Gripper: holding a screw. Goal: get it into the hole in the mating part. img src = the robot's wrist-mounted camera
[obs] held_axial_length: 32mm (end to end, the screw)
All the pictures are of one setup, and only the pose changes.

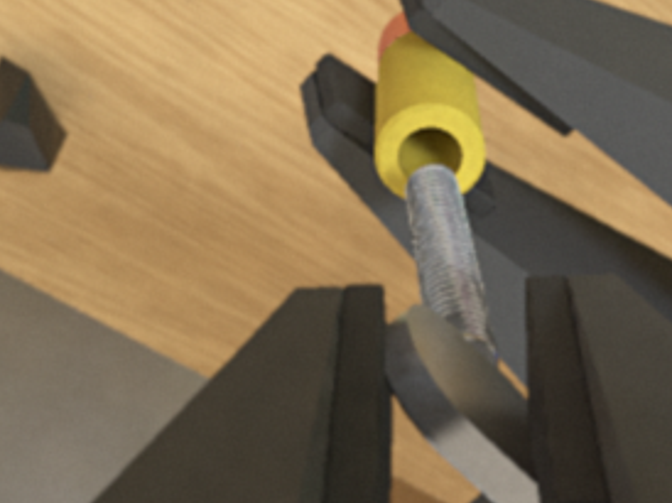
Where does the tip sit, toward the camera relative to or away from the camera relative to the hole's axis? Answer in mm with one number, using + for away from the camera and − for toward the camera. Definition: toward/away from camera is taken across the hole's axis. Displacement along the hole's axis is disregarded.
0.0
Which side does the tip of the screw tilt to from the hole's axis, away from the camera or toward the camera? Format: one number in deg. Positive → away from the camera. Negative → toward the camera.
0
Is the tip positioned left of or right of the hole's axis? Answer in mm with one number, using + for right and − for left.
0.0

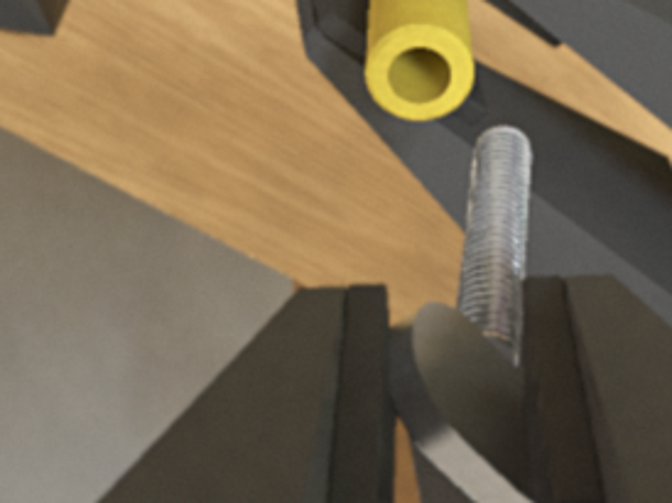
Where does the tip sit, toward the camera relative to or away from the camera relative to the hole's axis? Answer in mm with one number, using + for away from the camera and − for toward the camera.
0.7
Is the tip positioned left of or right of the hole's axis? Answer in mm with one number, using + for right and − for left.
5.8

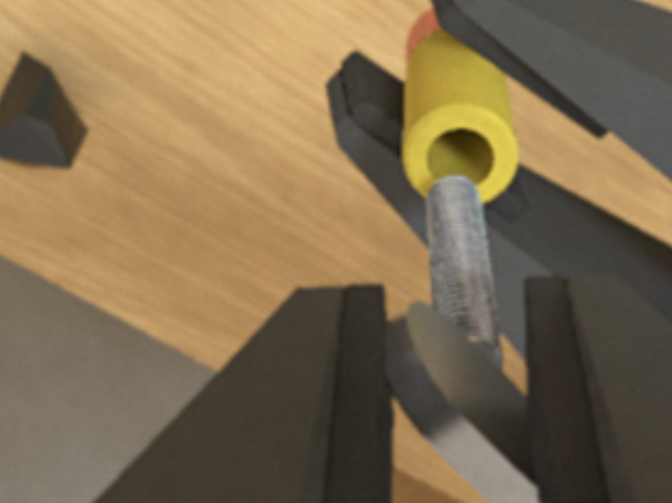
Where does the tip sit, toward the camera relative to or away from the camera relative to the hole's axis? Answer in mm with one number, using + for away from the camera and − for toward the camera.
2.0
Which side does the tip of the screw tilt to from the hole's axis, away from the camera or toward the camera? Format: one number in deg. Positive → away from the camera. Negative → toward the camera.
2
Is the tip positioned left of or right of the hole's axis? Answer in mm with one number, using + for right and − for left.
-0.7
